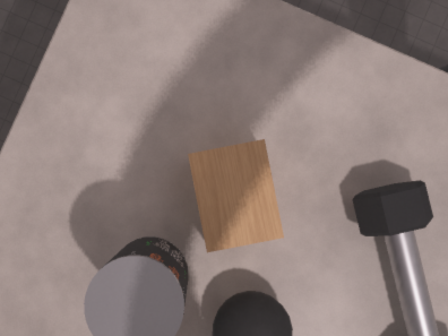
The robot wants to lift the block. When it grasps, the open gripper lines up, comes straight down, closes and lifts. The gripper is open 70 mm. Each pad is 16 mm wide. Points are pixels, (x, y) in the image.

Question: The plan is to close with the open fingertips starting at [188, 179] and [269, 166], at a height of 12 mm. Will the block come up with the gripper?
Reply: Yes.
